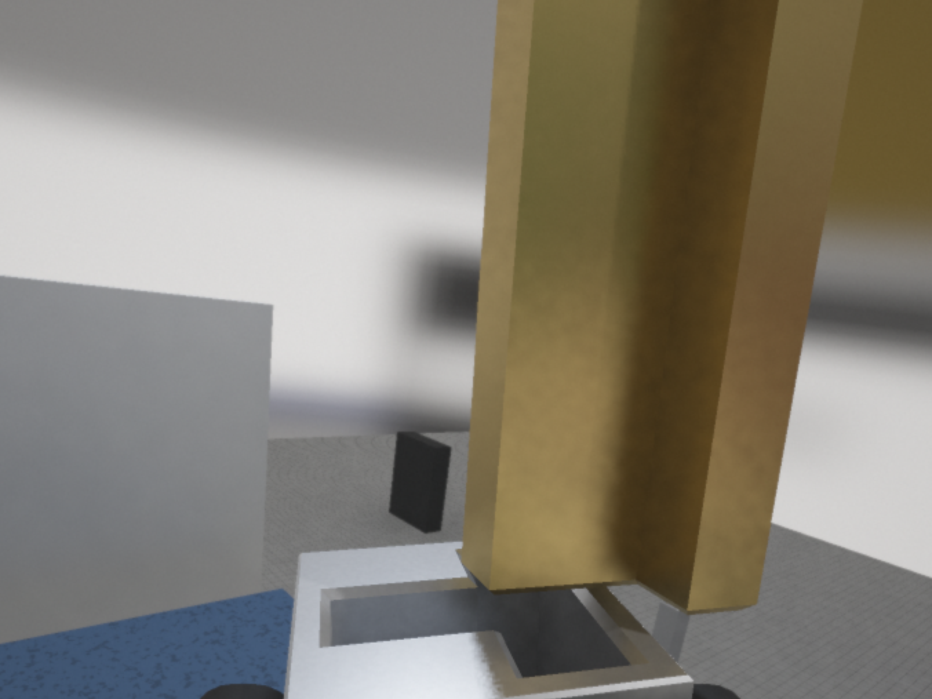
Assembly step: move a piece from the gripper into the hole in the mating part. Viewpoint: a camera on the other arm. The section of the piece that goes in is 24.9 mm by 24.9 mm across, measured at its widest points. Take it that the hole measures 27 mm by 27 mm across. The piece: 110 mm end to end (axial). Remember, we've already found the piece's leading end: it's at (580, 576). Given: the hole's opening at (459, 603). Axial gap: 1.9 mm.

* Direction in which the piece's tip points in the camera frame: [-0.06, 0.97, 0.22]
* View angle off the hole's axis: 62 degrees
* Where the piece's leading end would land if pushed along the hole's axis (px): (579, 592)
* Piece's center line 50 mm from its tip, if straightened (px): (617, 40)
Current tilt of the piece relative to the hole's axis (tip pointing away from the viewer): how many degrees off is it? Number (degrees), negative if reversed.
-6
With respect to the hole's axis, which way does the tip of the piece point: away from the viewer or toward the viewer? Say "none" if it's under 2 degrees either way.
Toward
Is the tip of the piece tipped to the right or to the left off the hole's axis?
Left
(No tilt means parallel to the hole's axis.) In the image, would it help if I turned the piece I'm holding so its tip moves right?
Yes
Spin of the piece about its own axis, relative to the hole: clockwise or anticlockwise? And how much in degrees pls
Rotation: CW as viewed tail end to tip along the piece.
Anticlockwise, 8 degrees
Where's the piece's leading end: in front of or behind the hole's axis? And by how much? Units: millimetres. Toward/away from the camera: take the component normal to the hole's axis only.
Behind, 3.9 mm
